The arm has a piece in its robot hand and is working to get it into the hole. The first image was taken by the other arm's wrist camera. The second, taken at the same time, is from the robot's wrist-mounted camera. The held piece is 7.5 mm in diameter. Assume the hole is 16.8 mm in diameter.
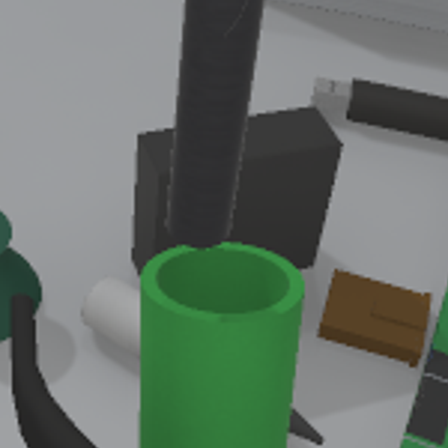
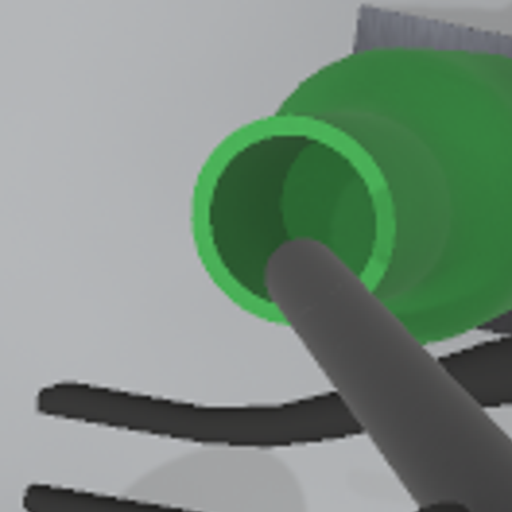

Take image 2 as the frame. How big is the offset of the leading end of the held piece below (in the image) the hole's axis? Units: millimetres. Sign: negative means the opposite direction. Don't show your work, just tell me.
+5
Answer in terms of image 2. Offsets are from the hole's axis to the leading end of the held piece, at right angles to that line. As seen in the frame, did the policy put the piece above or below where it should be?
Below
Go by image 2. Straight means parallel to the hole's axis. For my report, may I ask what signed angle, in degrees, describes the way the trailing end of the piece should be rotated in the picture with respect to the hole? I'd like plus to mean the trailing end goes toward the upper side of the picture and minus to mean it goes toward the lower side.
+4°
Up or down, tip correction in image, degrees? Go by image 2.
Down 4°
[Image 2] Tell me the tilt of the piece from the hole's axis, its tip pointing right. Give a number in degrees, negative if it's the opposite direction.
-19
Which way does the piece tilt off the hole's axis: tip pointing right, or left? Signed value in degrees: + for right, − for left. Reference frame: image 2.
-19
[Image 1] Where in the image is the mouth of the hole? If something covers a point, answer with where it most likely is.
(223, 279)
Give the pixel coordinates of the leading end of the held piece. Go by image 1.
(198, 225)
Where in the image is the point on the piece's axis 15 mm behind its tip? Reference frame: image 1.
(210, 126)
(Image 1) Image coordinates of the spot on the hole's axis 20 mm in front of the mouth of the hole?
(230, 128)
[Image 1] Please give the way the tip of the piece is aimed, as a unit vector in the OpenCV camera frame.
[0.00, 0.55, 0.83]
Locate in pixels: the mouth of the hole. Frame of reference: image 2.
(293, 221)
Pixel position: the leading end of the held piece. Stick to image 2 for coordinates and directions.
(304, 277)
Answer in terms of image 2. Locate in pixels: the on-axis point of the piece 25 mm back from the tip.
(335, 315)
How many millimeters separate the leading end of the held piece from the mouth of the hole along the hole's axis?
10 mm
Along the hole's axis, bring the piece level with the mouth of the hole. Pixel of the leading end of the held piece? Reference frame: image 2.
(326, 271)
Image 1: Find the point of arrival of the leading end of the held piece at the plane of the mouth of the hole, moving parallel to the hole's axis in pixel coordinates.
(195, 296)
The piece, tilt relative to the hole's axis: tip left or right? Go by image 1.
left
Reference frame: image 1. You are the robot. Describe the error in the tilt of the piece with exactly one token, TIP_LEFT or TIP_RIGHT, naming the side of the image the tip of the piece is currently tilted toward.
TIP_LEFT
